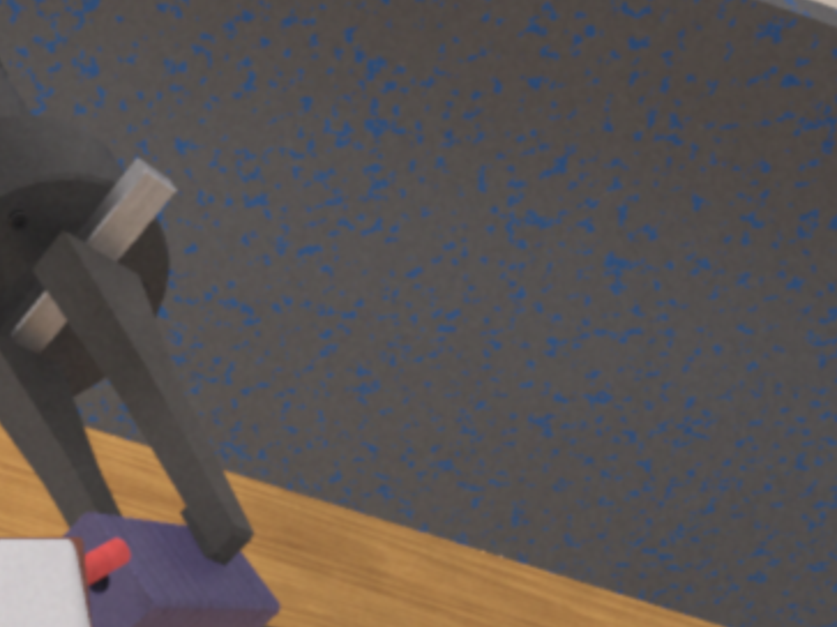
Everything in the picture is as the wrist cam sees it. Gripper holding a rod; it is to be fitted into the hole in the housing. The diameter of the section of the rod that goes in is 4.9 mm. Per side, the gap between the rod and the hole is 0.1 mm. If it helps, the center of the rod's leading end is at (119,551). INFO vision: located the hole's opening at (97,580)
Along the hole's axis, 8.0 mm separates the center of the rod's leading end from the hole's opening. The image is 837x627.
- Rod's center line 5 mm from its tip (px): (101,561)
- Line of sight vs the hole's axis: 35°
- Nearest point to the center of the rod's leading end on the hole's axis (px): (72,579)
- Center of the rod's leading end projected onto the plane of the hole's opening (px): (143,553)
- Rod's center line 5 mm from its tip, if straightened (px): (103,549)

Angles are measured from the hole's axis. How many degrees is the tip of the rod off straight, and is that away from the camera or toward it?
10°, toward the camera

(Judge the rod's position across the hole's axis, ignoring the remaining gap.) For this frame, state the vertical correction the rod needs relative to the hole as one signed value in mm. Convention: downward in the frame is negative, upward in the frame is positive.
-5.7 mm

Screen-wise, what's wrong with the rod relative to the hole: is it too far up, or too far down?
It's too far up on the screen.

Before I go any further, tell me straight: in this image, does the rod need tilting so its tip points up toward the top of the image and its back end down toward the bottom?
No

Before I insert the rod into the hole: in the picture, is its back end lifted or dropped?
Dropped

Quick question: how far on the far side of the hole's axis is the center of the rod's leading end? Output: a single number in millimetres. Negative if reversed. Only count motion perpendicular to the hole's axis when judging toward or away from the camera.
-9.9
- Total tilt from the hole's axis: 27°
